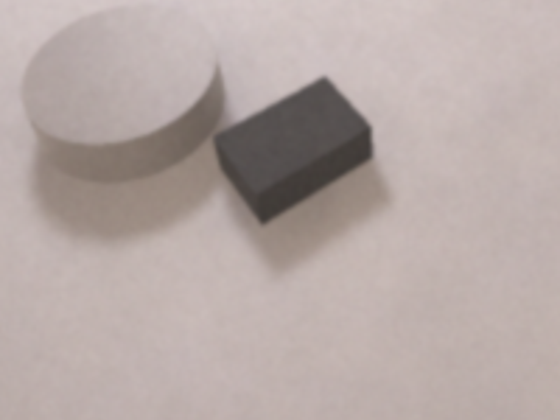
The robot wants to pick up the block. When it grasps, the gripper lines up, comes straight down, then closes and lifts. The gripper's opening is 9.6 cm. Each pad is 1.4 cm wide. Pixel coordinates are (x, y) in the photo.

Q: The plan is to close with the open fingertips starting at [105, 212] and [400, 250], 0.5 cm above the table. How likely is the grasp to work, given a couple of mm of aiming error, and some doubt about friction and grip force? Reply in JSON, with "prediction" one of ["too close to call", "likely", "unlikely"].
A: {"prediction": "unlikely"}
